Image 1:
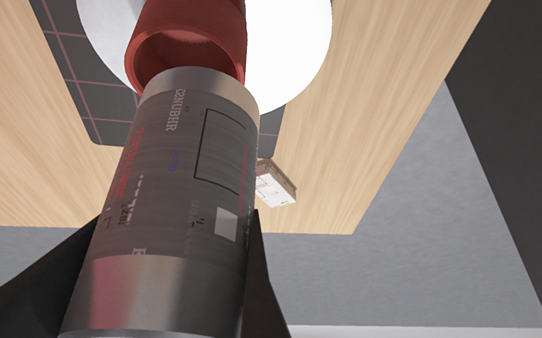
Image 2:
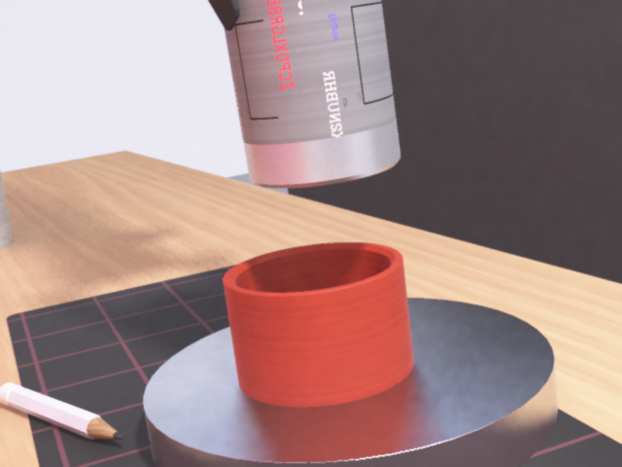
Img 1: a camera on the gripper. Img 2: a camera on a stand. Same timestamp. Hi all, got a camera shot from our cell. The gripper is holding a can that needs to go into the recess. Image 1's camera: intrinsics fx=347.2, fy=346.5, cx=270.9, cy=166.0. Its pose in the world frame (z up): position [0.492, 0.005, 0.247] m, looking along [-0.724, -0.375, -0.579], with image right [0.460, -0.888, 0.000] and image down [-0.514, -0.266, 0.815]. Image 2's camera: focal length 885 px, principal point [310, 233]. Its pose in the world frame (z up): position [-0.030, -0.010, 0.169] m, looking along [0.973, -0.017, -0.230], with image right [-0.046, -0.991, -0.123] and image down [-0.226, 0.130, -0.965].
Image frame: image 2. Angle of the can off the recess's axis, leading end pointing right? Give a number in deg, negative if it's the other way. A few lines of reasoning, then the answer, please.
Leading end at [325, 171]
50 mm back along its center line: [308, 54]
If it were straight, that would be at [311, 53]
The difference has a component of 2.9 px left
At about 2.39 px/mm, that's 2.9 / 2.39 = 1.2 mm
Its back end leans asin(1.2 / 50) = 1° that way, so its leading end points right
Final answer: +1
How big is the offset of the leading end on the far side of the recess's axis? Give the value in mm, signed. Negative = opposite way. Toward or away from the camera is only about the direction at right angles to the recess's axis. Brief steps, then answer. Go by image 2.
Image 2: leading end at [325, 171], recess at [312, 266]
Image 1: leading end at [202, 110], recess at [186, 78]
Let g be the gap along the axis, d the offset away from image 2's camera, and s the offset to the right in image 2
s ≈ 10.5 mm
In image 2 it looks 39.8 mm out along the axis: 0.96 g + 0.27 d = 39.8
In image 1 it looks 15.3 mm out along the axis: 0.67 g - 0.73 d + 0.11 s = 15.3
Solving: g = 37.3 mm, d = 14.8 mm
Final answer: +14.8
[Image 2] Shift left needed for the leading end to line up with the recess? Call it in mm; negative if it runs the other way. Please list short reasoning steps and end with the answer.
Leading end at [325, 171], recess at [312, 266]
Gap along the axis ≈ 37.3 mm
Pushed straight in, it lands at [335, 254]
Its miss has a component of 24.2 px right
Scale that way ≈ 2.31 px/mm
Offset = 24.2 / 2.31 = 10.5 mm
Final answer: +10.5
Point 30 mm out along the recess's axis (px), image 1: [179, 111]
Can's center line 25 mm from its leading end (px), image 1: [196, 144]
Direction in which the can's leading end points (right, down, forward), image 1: [0.03, -0.81, 0.58]
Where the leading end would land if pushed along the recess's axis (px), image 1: [209, 68]
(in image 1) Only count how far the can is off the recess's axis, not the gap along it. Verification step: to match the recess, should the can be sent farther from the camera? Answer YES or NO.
YES
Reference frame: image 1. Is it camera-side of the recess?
Yes.
